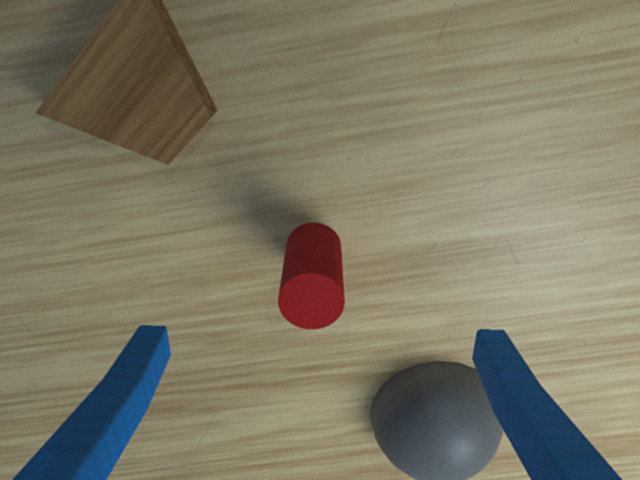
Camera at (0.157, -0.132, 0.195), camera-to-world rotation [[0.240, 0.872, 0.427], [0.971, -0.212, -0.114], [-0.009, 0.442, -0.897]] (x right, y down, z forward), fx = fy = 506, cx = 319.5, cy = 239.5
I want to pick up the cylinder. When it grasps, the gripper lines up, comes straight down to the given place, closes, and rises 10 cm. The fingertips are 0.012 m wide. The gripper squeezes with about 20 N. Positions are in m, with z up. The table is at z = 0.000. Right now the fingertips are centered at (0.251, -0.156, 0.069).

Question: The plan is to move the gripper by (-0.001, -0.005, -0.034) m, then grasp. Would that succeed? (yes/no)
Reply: yes

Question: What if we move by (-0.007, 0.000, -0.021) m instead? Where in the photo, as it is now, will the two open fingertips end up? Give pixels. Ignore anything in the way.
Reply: (178, 288) and (455, 291)

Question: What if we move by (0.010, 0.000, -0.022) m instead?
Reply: (196, 325) and (461, 328)

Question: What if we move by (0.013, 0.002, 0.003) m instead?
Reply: (187, 380) and (487, 384)
